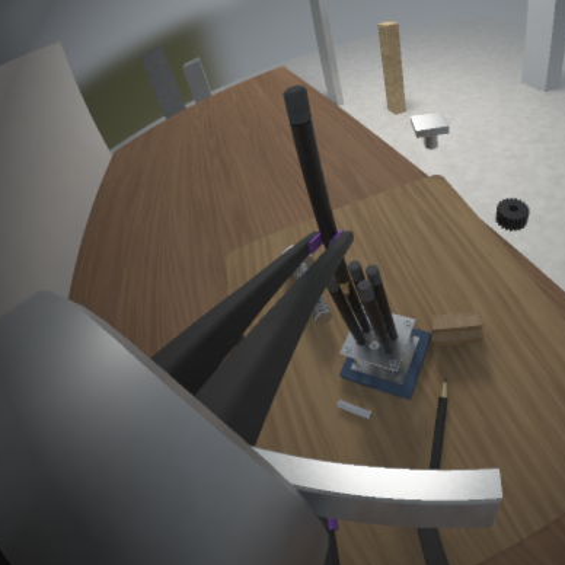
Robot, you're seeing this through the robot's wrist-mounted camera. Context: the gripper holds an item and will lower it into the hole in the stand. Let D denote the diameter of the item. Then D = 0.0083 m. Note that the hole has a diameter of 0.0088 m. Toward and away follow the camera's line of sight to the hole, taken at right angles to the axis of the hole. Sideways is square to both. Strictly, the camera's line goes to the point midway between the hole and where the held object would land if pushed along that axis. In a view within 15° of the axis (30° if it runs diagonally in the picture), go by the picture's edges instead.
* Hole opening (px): [374, 344]
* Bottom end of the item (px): [348, 296]
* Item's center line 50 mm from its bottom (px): [331, 241]
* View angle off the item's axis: 33.7 degrees
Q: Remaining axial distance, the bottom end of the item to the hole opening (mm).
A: Hard to tell from this far: roughly 64 to 92 mm. A closer look would settle it.
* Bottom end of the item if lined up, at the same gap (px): [349, 290]
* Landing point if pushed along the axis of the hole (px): [373, 349]
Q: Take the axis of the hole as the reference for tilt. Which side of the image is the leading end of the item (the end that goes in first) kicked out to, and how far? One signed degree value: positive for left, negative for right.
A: 3.4°
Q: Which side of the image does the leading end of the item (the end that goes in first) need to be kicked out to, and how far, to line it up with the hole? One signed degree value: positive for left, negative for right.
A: -3.4°
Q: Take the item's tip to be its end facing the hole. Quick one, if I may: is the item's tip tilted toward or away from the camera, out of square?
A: Away
